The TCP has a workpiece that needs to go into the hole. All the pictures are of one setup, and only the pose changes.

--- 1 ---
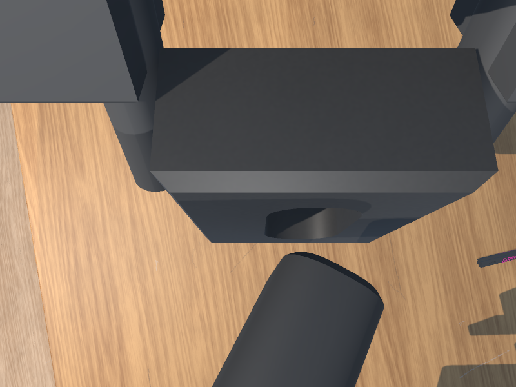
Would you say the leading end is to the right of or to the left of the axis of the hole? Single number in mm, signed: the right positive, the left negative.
+2
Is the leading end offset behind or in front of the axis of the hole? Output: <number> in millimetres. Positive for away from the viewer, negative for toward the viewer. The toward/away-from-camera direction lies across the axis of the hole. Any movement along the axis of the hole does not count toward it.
-8
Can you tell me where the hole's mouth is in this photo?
(306, 226)
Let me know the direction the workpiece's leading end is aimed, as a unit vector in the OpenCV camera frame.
[0.47, -0.79, 0.39]
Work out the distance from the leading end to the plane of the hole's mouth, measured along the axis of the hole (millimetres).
12 mm

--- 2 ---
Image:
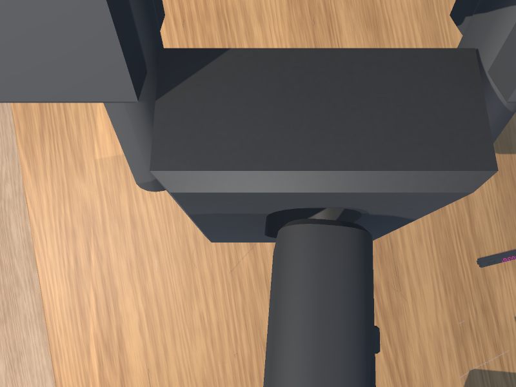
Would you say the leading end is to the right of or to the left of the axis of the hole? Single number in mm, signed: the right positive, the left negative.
+2
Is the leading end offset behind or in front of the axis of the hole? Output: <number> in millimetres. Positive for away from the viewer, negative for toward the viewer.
-1
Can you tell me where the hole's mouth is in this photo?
(306, 226)
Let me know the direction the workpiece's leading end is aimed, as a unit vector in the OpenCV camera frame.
[0.09, -0.93, 0.35]
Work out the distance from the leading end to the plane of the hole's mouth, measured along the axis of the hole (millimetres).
3 mm

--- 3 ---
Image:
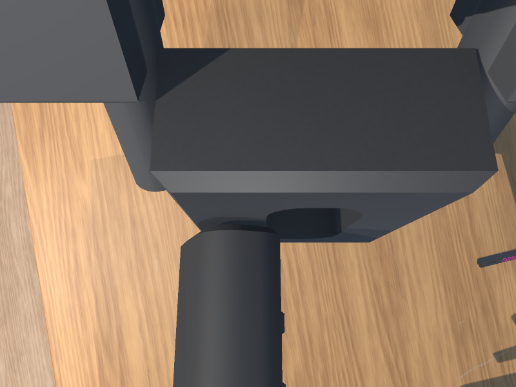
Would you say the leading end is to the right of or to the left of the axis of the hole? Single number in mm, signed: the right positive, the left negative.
-17
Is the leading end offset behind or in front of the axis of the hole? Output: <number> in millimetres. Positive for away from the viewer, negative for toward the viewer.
+5
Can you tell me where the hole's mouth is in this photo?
(306, 226)
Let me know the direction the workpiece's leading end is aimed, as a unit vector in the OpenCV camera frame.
[0.00, -0.96, 0.27]
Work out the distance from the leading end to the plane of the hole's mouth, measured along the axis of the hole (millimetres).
1 mm

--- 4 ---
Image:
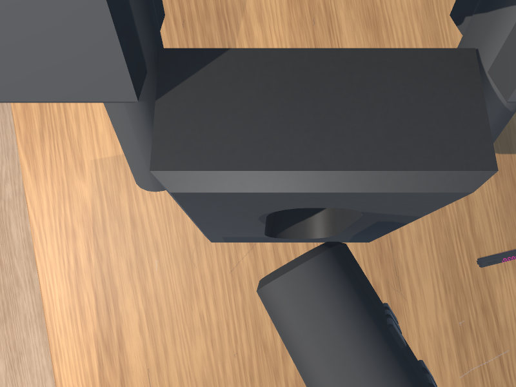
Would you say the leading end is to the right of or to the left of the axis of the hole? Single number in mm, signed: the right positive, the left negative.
-1
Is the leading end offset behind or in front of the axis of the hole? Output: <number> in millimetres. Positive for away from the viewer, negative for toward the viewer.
-2
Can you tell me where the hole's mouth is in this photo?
(306, 226)
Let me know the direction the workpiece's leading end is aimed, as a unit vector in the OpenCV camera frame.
[-0.48, -0.84, 0.26]
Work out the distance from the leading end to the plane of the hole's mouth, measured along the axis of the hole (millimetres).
7 mm

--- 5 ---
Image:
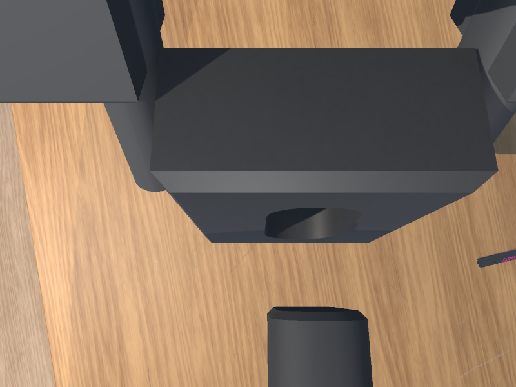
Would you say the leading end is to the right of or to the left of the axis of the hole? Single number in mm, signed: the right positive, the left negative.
0
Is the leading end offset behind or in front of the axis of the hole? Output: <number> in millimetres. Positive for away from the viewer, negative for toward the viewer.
0
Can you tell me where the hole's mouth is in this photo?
(306, 226)
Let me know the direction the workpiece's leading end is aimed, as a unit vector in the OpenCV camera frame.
[0.00, -0.96, 0.27]
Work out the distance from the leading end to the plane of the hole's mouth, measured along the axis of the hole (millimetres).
16 mm

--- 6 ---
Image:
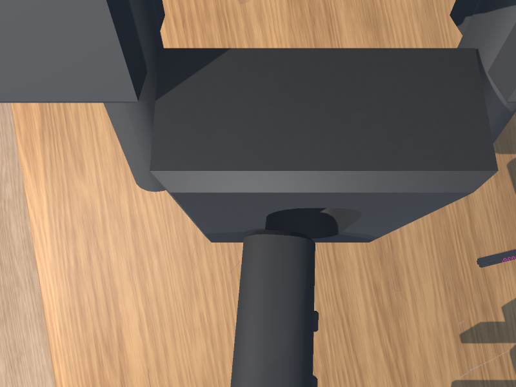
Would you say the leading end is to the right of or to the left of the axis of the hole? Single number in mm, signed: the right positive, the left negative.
-7
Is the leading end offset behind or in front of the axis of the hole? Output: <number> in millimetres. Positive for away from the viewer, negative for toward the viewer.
+16
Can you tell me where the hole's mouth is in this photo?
(306, 226)
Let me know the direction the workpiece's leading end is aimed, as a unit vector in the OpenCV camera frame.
[0.08, -0.93, 0.35]
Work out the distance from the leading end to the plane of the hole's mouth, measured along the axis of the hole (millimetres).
2 mm

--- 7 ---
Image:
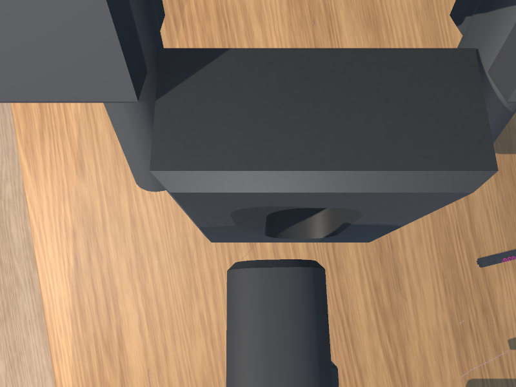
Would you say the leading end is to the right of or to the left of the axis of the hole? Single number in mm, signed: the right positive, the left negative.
-6
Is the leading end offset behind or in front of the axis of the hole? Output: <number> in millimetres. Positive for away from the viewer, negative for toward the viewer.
-4
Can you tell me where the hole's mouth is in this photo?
(306, 226)
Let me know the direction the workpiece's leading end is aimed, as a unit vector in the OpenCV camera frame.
[-0.01, -0.96, 0.27]
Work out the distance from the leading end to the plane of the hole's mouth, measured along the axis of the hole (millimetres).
8 mm

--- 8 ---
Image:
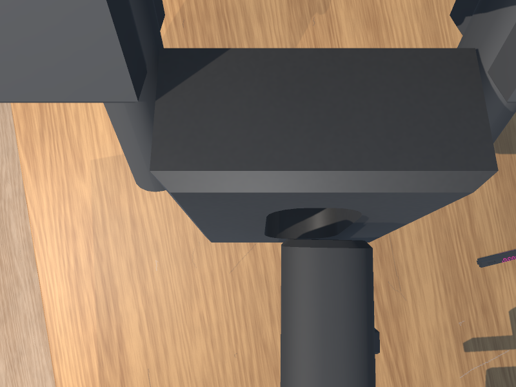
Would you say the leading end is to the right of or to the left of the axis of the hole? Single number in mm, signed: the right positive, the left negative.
+3
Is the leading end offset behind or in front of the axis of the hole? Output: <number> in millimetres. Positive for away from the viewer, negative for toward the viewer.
+2
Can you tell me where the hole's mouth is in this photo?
(306, 226)
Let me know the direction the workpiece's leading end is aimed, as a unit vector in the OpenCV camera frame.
[0.01, -0.99, 0.12]
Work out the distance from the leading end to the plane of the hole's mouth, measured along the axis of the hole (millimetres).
2 mm
